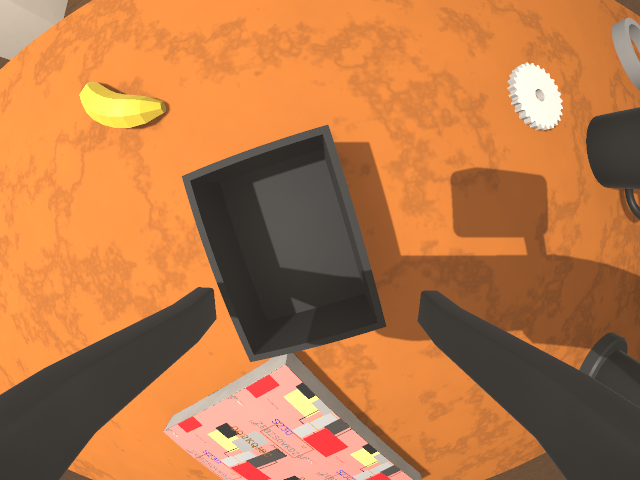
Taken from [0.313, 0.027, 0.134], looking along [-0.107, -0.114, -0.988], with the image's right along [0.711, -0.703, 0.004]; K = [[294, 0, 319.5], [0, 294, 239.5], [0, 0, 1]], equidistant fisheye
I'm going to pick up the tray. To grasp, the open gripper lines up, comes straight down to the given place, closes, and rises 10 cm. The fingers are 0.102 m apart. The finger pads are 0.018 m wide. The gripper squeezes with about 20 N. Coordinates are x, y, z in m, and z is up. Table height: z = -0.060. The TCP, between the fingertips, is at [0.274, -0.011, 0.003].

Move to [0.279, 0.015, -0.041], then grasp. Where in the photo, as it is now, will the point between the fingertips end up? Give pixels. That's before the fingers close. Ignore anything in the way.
[292, 247]

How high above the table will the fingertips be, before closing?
0.019 m

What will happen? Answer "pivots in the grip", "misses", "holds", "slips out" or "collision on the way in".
holds

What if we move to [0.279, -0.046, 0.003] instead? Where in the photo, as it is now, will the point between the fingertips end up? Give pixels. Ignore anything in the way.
[372, 345]

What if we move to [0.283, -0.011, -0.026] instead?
[328, 279]

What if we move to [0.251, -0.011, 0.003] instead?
[284, 337]

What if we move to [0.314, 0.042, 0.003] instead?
[295, 168]

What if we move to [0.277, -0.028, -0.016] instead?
[342, 312]

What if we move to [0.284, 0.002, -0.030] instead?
[314, 260]

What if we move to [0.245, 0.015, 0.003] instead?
[237, 310]
